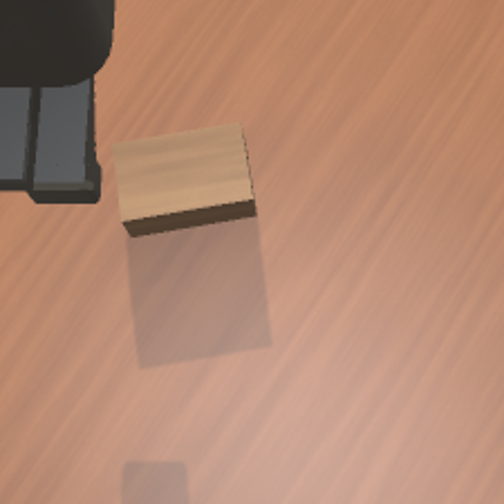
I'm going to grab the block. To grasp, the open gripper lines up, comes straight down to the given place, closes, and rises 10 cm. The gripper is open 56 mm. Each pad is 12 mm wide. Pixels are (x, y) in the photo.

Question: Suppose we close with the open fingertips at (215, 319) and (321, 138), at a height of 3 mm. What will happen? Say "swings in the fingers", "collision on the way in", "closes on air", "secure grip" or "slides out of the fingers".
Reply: slides out of the fingers
